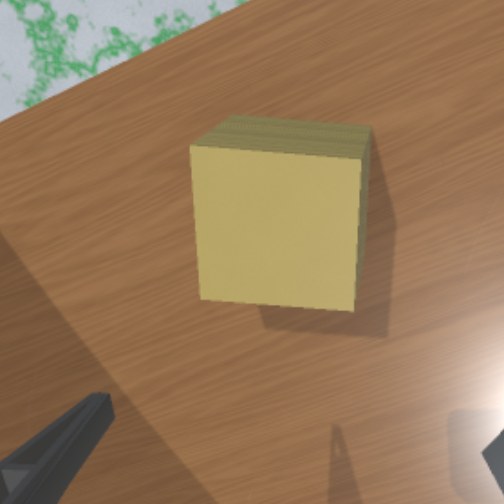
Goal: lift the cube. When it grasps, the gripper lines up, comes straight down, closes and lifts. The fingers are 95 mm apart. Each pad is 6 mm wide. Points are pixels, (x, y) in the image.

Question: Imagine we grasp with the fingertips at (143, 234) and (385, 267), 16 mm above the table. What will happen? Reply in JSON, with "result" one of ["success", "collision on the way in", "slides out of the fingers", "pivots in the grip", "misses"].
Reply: {"result": "success"}
